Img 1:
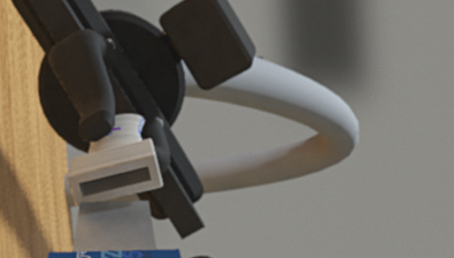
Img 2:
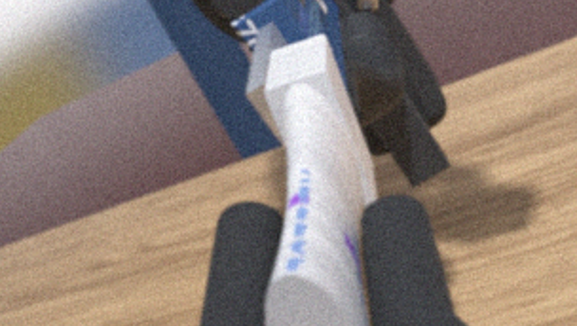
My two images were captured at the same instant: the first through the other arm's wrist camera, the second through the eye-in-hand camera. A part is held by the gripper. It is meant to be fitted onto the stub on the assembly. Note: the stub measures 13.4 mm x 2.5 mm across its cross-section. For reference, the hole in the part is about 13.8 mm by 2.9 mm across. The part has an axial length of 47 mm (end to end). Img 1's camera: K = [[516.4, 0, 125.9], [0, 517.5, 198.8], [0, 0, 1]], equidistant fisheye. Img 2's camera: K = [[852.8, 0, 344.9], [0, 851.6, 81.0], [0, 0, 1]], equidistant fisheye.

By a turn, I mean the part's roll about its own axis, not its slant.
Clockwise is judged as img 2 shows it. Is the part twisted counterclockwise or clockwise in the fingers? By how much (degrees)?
Counterclockwise, 17°
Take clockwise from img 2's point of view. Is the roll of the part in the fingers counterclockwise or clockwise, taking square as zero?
Counterclockwise
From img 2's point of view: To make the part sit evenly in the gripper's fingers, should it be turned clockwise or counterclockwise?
Clockwise
